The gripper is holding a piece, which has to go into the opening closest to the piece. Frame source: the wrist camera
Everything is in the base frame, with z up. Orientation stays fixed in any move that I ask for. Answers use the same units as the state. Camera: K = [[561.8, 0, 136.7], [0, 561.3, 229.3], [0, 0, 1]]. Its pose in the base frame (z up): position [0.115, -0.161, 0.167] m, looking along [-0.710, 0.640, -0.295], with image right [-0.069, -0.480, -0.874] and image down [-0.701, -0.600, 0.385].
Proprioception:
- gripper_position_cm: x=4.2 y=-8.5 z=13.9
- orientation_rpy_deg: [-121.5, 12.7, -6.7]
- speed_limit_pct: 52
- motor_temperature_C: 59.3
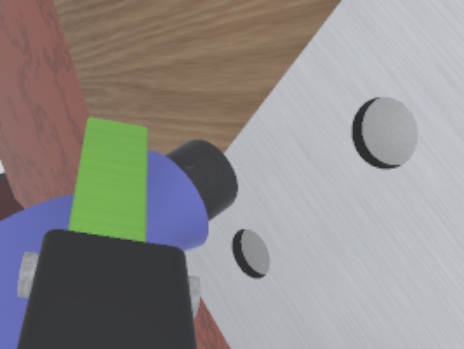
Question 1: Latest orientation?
[-121.5, 12.7, -6.7]
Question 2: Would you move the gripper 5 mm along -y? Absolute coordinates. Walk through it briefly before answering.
Now at x=4.2 y=-8.5 z=13.9
Move by x=0.0 y=-0.5 z=0.0
x: 4.2 + 0.0 = 4.2
y: -8.5 - 0.5 = -9.0
z: 13.9 + 0.0 = 13.9
So: x=4.2 y=-9.0 z=13.9
